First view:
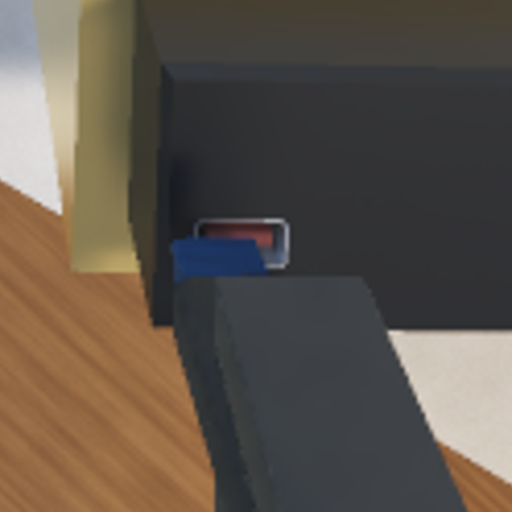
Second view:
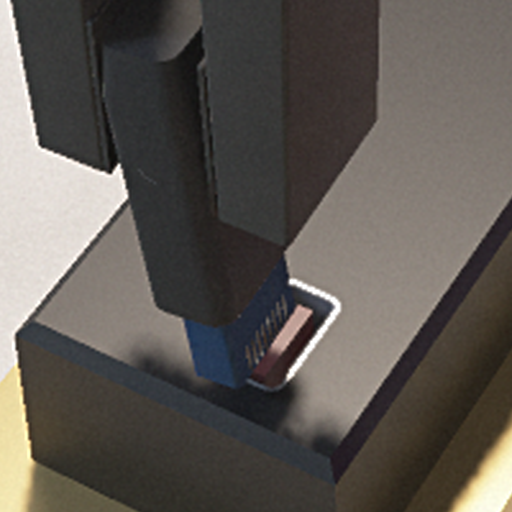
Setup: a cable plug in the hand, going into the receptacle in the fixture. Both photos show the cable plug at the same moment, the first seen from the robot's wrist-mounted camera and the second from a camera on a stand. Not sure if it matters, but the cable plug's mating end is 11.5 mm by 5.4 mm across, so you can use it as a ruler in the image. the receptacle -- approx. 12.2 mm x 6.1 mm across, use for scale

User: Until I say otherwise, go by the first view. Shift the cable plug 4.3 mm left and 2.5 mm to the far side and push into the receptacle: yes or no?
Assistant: No. That move goes the wrong way. Tilt the cable plug's tail end 3 degrees left and 7 degrees to the far side, pivoting on its leading end. Move the cable plug 4.3 mm right and 2.5 mm to the far side. Then guide it straight in.

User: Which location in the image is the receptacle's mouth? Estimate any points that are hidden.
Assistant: (241, 243)

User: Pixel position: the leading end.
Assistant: (214, 258)

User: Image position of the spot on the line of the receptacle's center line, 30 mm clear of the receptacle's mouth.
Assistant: (309, 443)

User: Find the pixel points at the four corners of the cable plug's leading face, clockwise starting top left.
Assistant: (171, 237), (255, 235), (256, 279), (172, 281)

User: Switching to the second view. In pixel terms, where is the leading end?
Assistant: (246, 341)

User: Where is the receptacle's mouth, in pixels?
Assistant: (281, 335)

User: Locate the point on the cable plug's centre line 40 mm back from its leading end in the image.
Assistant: (179, 42)

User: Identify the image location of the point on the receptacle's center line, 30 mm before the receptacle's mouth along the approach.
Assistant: (272, 134)

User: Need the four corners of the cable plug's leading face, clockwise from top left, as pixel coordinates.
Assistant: (252, 292), (299, 307), (240, 391), (193, 376)

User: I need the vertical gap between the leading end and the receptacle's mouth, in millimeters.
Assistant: 4.0 mm

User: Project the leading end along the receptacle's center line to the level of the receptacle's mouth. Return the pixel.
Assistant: (248, 366)

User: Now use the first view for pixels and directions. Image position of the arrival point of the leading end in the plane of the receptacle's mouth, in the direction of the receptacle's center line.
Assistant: (207, 236)

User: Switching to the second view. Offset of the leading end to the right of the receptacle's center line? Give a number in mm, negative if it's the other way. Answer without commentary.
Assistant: -3.5

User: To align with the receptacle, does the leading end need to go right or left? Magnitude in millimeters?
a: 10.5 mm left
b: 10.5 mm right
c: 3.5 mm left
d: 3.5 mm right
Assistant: d

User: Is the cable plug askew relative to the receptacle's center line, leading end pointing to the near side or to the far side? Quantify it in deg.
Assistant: Near side, 5 degrees

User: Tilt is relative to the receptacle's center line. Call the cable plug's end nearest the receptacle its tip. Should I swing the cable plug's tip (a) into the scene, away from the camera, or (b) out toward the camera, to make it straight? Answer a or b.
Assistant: a
